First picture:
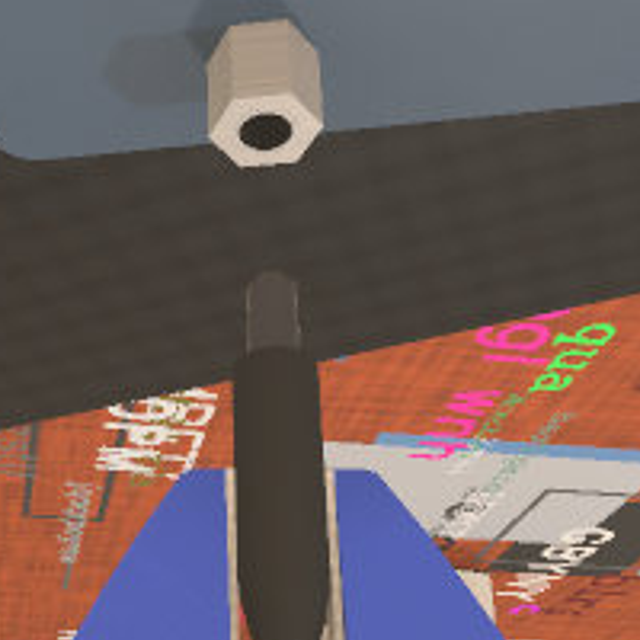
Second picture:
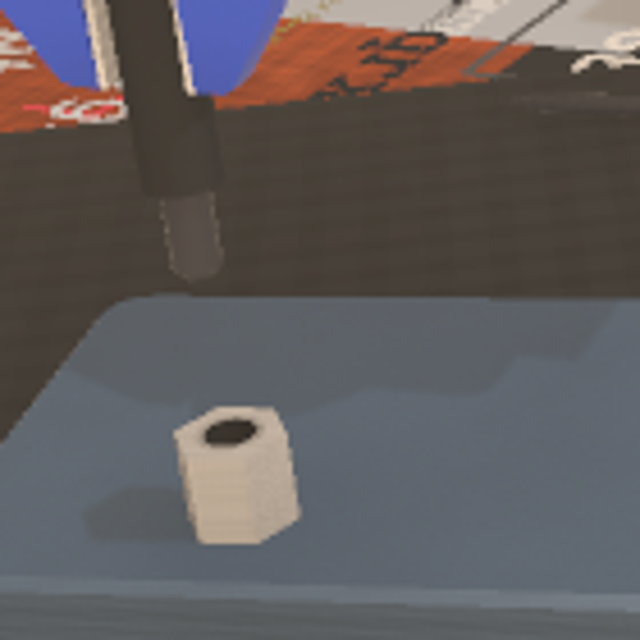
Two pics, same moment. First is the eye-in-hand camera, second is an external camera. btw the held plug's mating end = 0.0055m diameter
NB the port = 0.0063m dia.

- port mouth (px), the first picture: [265, 132]
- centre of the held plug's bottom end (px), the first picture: [271, 282]
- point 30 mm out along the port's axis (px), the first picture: [275, 353]
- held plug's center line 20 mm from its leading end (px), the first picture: [278, 443]
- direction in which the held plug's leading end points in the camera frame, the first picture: [0.00, -0.92, 0.39]
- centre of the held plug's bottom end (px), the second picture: [198, 272]
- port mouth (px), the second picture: [230, 432]
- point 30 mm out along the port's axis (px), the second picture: [188, 191]
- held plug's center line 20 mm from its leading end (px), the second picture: [169, 103]
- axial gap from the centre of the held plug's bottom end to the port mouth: 20.5 mm
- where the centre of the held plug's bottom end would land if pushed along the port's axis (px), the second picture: [227, 435]
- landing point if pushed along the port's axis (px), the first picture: [264, 136]

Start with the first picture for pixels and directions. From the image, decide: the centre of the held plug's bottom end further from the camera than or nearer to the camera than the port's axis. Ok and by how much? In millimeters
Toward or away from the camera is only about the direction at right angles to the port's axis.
0.7 mm further
